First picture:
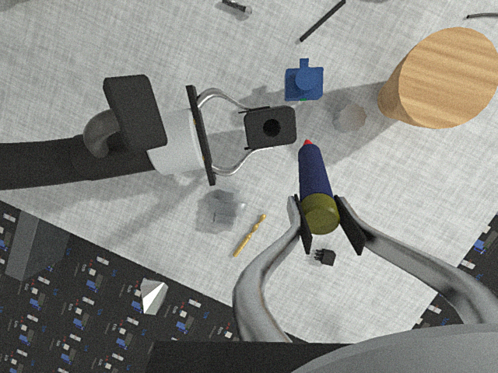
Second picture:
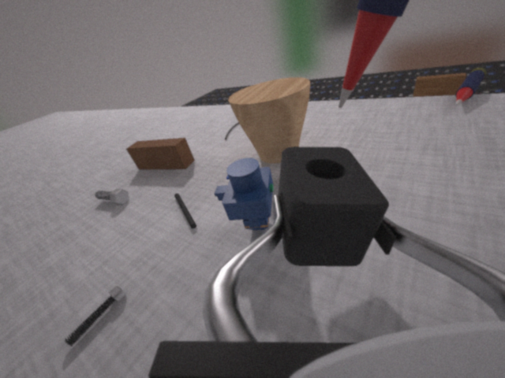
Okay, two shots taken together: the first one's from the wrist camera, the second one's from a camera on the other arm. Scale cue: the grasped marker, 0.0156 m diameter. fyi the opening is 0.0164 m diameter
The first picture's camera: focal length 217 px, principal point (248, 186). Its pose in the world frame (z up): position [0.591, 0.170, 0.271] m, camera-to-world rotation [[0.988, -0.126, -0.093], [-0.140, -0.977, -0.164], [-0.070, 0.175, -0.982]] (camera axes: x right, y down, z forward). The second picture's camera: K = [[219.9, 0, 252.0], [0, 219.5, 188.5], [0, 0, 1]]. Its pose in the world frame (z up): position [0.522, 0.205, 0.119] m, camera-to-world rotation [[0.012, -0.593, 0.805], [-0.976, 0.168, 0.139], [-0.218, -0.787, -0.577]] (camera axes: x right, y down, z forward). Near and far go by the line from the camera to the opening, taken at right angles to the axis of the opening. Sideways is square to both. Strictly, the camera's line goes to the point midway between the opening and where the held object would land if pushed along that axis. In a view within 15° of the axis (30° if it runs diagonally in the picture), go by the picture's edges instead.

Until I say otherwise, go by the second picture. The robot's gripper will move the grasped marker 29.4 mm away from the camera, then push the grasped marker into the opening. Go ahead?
Not yet. That move goes the wrong way. Swing the grasped marker's rear end 9 degrees left and 6 degrees away from the camera, pivoting on its leading end. Move the grasped marker 29.4 mm toward the camera. Then slide it straight in.
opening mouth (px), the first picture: (271, 128)
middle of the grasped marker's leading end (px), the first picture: (306, 138)
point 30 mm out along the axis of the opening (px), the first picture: (274, 133)
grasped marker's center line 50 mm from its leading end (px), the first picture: (310, 162)
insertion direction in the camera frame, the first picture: [0.04, -0.38, 0.92]
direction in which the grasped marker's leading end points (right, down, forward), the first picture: [0.18, -0.49, 0.85]
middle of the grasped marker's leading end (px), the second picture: (340, 107)
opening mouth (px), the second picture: (325, 168)
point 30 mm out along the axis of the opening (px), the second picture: (342, 91)
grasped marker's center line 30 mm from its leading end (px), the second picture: (371, 30)
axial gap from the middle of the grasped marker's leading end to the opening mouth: 16.8 mm
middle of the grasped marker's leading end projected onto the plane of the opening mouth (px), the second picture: (332, 140)
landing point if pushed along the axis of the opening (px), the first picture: (302, 135)
